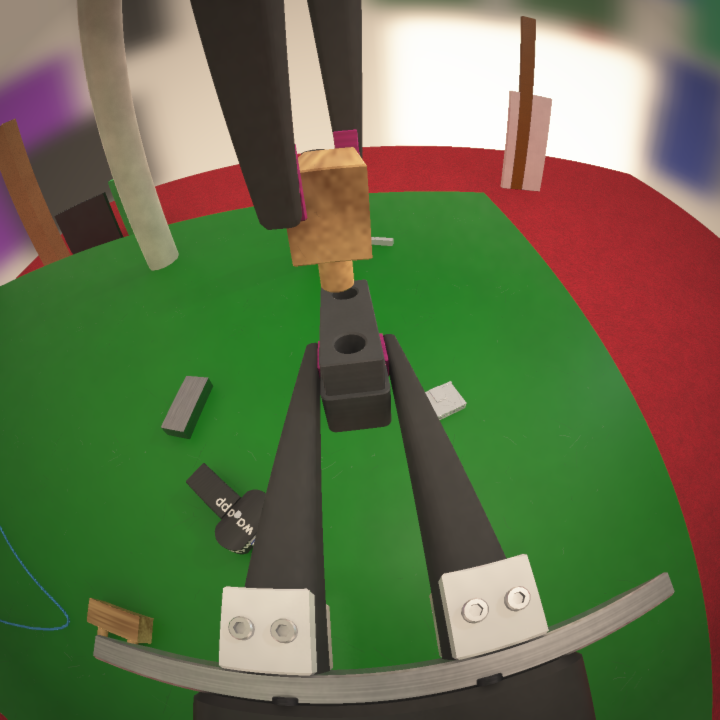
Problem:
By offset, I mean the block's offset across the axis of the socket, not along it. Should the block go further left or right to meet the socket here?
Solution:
right

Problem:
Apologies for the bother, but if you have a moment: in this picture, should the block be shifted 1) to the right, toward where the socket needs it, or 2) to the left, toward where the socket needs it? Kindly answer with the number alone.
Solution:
1

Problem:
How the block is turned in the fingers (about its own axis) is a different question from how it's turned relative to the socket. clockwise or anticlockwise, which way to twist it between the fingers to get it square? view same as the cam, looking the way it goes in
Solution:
clockwise

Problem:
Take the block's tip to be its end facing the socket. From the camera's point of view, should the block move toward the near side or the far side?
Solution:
Toward the far side.

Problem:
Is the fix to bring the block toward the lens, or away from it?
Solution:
Away from the lens, 1.4 mm.

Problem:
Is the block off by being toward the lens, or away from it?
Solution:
Toward the lens, 1.4 mm.
